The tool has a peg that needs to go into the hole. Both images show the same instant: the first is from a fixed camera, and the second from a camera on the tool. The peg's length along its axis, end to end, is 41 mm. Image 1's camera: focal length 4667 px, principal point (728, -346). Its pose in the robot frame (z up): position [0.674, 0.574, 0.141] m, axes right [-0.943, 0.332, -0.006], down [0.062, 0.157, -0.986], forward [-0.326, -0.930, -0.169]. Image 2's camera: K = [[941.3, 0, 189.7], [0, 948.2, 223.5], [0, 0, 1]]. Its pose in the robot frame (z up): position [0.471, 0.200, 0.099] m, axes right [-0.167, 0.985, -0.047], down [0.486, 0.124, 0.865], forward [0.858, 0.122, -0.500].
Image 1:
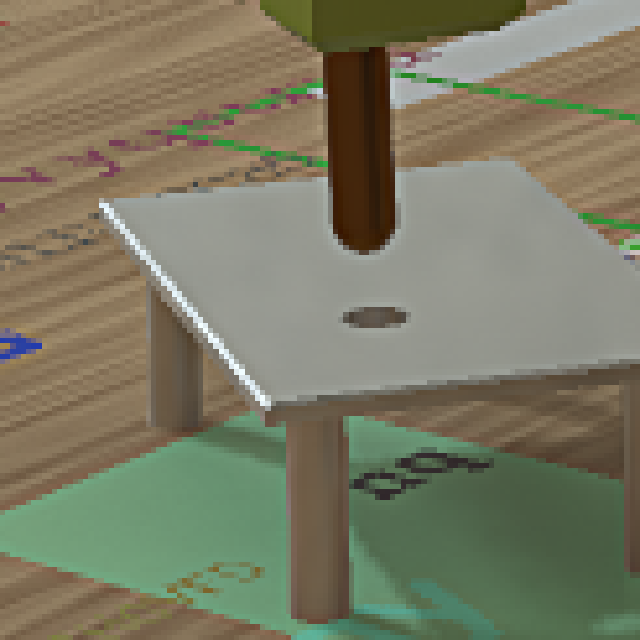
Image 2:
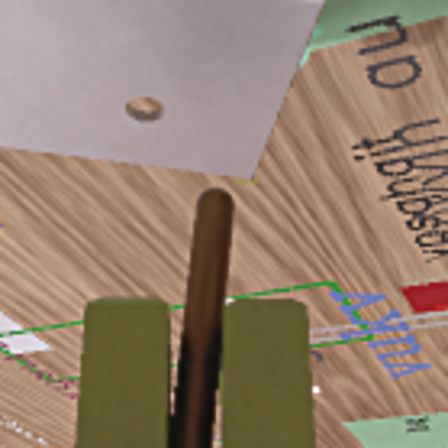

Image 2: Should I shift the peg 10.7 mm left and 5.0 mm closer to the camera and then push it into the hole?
Not yet. Tilt the peg's rear end 3° right, pivoting on its leading end. Then make that move, and guide it straight in.
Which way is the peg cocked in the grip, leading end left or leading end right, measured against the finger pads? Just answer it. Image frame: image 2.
right
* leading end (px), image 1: (366, 252)
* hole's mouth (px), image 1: (375, 317)
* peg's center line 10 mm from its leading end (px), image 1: (359, 132)
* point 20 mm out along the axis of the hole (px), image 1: (371, 86)
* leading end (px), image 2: (217, 190)
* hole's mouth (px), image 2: (145, 109)
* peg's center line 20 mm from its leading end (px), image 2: (203, 322)
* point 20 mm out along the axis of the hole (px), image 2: (134, 235)
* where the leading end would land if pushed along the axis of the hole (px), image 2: (219, 135)
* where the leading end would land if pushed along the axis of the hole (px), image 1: (368, 361)
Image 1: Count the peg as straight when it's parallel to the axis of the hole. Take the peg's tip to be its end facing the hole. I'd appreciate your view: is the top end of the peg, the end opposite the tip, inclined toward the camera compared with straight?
No
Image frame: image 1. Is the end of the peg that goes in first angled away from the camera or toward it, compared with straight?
toward
